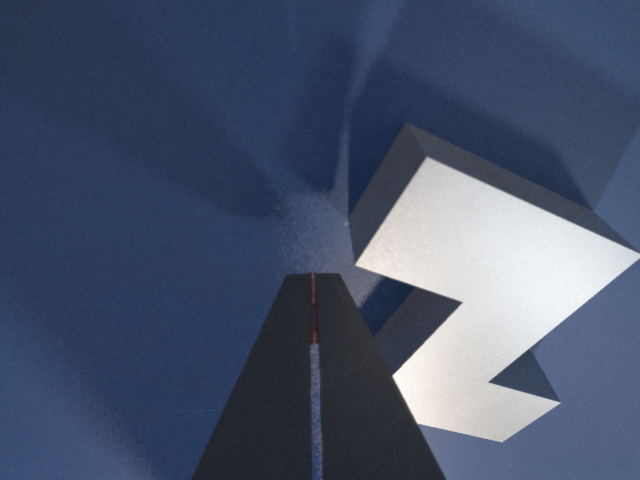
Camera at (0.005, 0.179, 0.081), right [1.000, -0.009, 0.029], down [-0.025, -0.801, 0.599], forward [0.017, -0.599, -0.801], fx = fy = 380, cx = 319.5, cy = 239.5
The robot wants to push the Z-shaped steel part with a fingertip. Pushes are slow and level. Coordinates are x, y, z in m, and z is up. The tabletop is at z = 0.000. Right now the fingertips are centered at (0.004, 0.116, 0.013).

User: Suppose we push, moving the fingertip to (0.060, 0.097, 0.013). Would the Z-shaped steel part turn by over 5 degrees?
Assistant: Yes.

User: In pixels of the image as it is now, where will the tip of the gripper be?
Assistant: (515, 324)

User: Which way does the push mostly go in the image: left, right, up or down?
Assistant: right

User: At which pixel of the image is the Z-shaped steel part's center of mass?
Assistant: (465, 320)

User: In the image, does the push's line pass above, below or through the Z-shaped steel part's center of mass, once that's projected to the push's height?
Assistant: Above it
